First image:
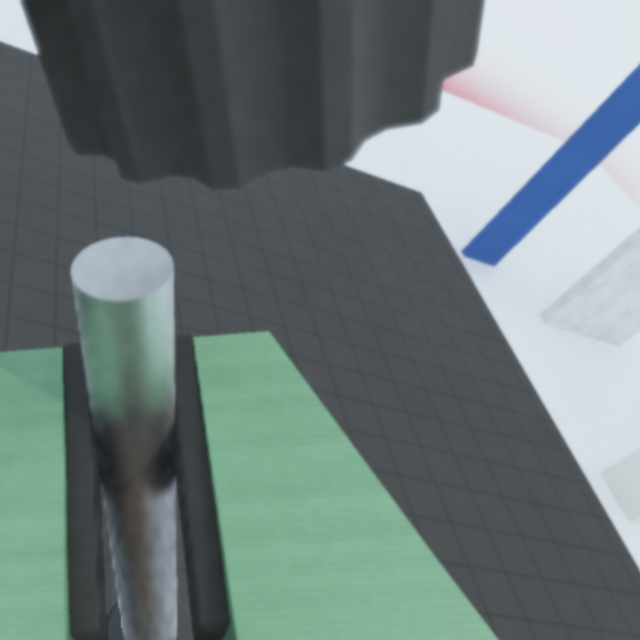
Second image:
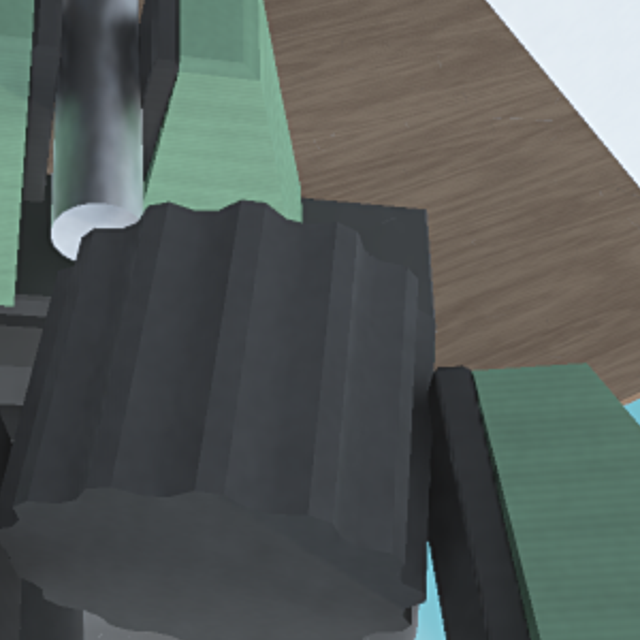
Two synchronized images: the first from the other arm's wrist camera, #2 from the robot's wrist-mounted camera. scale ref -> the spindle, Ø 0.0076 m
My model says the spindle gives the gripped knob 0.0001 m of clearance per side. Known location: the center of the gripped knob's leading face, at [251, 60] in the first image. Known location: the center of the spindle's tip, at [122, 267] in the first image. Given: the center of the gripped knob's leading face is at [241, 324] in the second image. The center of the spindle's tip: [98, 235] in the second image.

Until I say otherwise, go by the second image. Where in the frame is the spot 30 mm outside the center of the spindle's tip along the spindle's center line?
[97, 587]

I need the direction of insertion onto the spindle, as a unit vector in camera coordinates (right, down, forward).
[-0.04, -0.85, 0.53]

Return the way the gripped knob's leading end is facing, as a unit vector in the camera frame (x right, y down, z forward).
[0.15, -0.86, 0.50]

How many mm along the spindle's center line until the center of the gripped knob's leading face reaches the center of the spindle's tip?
12 mm

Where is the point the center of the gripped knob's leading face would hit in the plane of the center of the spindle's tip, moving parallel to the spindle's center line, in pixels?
[230, 198]

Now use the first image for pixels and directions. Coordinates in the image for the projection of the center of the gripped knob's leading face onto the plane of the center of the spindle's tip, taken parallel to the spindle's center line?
[240, 213]

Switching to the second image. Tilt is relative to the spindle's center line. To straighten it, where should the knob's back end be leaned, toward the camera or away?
It should be leaned toward the camera.

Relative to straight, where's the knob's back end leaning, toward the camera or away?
It's leaning away from the camera.

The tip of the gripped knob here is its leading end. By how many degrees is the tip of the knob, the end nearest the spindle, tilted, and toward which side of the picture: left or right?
11° to the right

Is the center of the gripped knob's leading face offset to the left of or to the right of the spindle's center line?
right

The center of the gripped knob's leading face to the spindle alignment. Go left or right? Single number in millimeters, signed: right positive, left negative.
-11

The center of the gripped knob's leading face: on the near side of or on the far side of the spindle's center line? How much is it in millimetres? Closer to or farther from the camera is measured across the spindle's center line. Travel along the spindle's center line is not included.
near side, 4 mm

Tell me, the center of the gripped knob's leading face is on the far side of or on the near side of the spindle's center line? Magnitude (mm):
near side, 4 mm

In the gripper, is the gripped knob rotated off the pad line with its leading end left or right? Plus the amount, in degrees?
right, 11 deg

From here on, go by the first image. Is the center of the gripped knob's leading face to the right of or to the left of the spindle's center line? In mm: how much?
right, 9 mm

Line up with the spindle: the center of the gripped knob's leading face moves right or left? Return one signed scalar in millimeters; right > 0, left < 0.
-9
